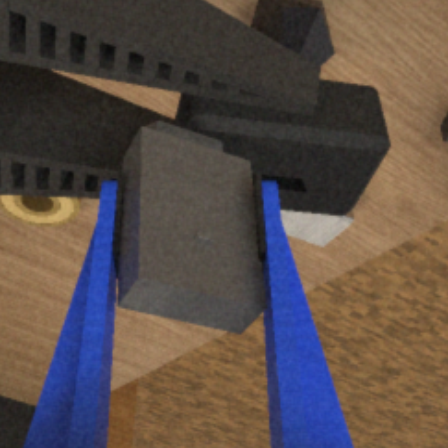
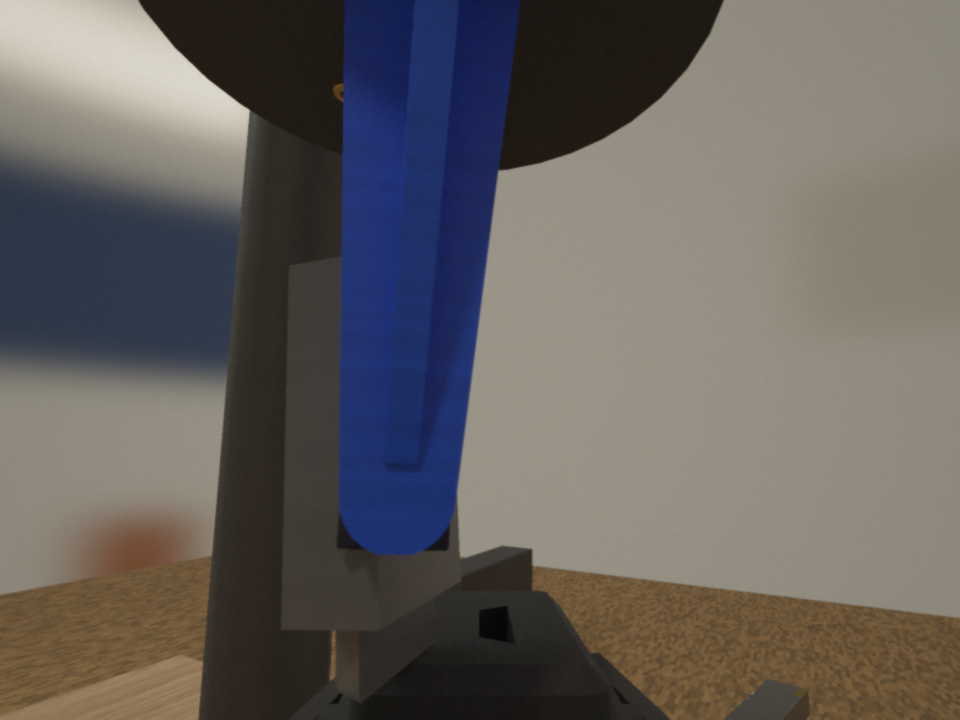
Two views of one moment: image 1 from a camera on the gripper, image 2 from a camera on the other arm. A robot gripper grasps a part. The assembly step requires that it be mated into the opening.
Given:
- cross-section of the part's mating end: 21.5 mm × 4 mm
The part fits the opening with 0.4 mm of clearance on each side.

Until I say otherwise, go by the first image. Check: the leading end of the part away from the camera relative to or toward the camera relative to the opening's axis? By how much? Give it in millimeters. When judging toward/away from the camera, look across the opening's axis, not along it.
Toward, 18.2 mm

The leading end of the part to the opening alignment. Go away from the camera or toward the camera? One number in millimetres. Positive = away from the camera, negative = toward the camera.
+18.2

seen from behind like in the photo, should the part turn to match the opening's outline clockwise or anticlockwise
anticlockwise

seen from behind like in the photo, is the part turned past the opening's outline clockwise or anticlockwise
clockwise

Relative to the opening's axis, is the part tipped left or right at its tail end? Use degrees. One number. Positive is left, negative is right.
-1.3

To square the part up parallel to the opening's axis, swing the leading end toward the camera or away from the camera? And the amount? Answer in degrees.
Toward, 2.9°
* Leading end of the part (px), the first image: (186, 136)
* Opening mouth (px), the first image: (266, 181)
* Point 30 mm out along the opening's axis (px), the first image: (276, 288)
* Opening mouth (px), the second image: (495, 622)
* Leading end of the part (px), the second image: (387, 668)
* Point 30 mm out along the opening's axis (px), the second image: (494, 424)
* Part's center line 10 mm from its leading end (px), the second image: (385, 574)
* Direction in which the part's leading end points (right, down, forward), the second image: [0.05, 0.97, -0.22]
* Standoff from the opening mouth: 0.3 mm
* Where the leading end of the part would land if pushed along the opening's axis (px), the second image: (387, 670)
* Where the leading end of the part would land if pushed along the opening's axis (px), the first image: (186, 135)

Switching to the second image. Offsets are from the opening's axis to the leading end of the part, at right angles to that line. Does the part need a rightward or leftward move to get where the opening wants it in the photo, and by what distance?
Rightward, 13.9 mm

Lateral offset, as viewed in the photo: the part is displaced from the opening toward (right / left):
Left
